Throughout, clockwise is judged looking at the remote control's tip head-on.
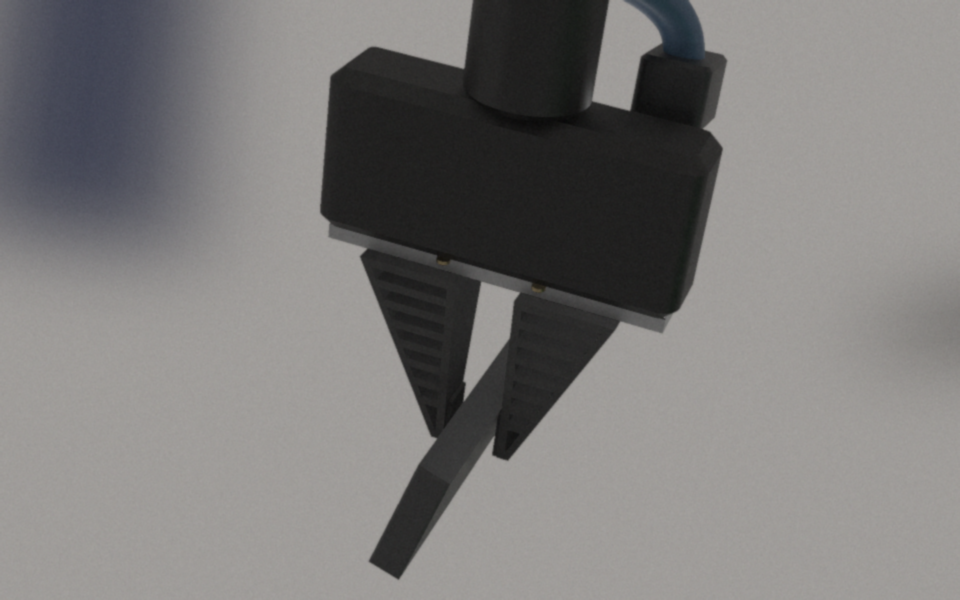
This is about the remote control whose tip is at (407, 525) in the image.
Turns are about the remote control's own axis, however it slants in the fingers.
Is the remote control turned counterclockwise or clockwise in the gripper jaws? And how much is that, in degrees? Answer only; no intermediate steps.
Clockwise, 16.2°
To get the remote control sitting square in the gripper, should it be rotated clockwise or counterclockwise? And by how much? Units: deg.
Counterclockwise, 16.2°
